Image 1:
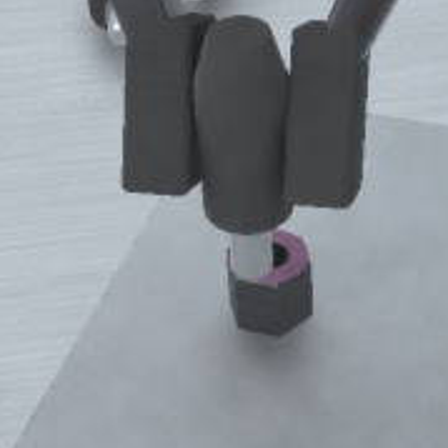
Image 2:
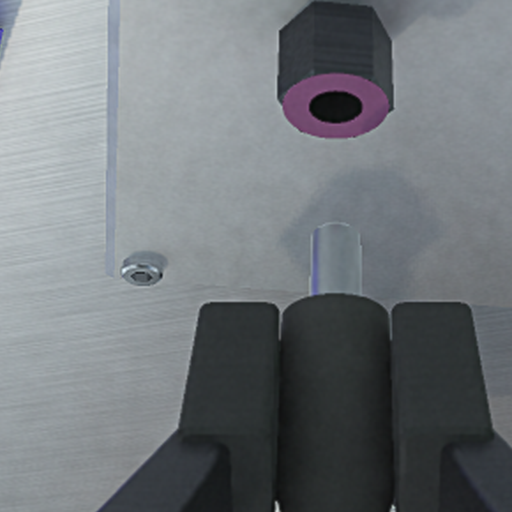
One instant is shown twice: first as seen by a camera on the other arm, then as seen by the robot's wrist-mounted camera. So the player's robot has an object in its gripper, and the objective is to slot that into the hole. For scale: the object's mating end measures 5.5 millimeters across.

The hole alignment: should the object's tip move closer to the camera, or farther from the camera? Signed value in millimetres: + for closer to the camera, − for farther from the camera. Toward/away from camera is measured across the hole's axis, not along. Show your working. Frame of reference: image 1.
Image 1: tip at (252, 269), hole at (268, 255)
Image 2: tip at (335, 231), hole at (335, 107)
Let g be the gap along the axis, d the offset away from image 1's camera, and s the offset to the right in image 1
s ≈ -2.3 mm
In image 1 it looks -1.7 mm out along the axis: 0.75 g + 0.67 d + 0.01 s = -1.7
In image 2 it looks 13.8 mm out along the axis: 0.79 g - 0.6 d - 0.12 s = 13.8
Solving: g = 8.2 mm, d = -11.7 mm
Answer: -11.7

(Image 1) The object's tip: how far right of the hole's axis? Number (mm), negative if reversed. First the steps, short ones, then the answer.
Tip at (252, 269), hole at (268, 255)
Gap along the axis ≈ 8.2 mm
Pushed straight in, it lands at (254, 314)
Its miss has a component of 16.8 px left
Scale that way ≈ 7.21 px/mm
Offset = 16.8 / 7.21 = 2.3 mm
Answer: -2.3
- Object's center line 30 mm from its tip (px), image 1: (241, 81)
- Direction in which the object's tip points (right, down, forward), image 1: [0.03, 0.78, 0.63]
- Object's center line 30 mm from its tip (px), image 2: (335, 496)
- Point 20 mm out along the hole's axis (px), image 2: (335, 268)
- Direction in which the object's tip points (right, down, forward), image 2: [0.00, -0.78, 0.62]
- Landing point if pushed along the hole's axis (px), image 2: (335, 170)
